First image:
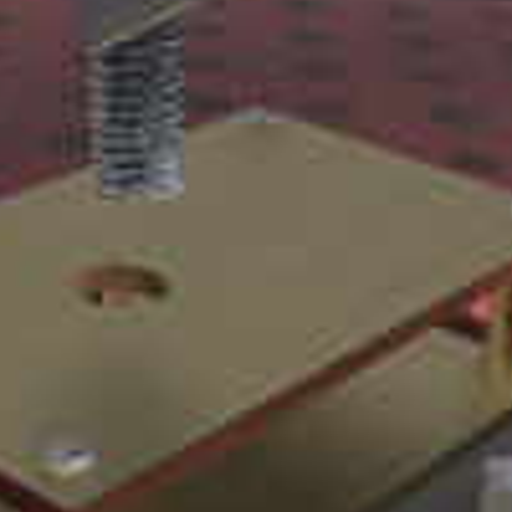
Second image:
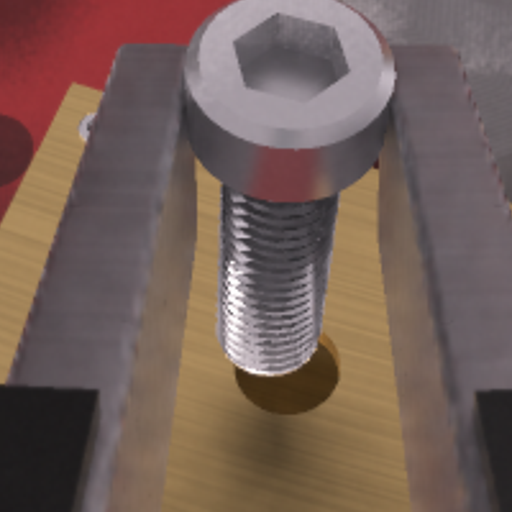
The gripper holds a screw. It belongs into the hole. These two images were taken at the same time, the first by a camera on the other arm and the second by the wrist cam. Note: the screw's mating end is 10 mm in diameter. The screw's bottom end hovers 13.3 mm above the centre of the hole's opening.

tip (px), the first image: [137, 186]
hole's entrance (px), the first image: [120, 285]
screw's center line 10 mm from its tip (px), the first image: [136, 96]
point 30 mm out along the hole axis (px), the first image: [134, 29]
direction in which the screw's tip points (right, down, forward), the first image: [0.02, 0.94, 0.33]
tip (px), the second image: [268, 333]
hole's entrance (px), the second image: [287, 366]
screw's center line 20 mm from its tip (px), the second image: [278, 217]
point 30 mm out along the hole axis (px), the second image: [291, 232]
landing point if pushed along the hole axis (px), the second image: [268, 385]
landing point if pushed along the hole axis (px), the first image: [131, 297]

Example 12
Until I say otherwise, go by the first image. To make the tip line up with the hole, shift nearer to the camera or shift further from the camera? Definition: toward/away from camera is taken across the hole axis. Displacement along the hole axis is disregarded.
further

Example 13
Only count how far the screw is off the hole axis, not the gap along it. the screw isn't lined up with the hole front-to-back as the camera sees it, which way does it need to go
back, away from the camera

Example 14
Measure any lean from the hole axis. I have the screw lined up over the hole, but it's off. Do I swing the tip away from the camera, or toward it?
Away from the camera.

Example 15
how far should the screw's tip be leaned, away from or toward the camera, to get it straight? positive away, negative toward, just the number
+4°

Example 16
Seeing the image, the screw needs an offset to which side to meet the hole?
The left

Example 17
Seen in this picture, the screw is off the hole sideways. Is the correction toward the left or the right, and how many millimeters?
Toward the left, 1 mm

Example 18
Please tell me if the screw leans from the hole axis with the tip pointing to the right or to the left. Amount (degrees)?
4° right

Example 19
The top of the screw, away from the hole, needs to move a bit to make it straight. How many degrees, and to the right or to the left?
4° to the right

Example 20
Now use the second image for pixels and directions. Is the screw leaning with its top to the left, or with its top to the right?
Top to the right

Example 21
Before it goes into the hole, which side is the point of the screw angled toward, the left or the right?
It's angled toward the left.
